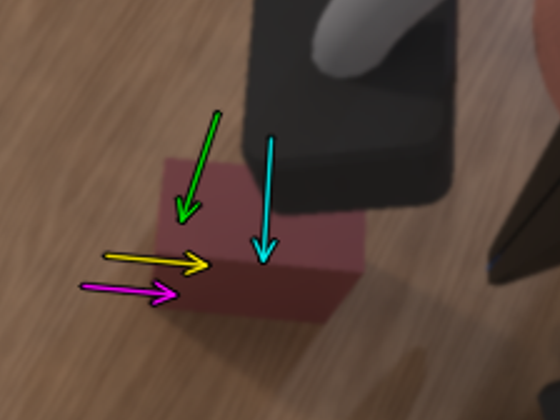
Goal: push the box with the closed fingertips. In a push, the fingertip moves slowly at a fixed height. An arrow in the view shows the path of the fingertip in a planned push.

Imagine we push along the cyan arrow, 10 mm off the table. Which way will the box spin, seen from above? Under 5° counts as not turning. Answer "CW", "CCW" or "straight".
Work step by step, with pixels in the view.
The push goes from (271, 137) to (263, 260).
In the view, it goes mostly down.
The center of mass is at (250, 246). Projected to the push's height, it's at (244, 262).
The push's line passes right of the center of mass.
Pushing down, right of the center of mass, turns it clockwise.
Answer: CW
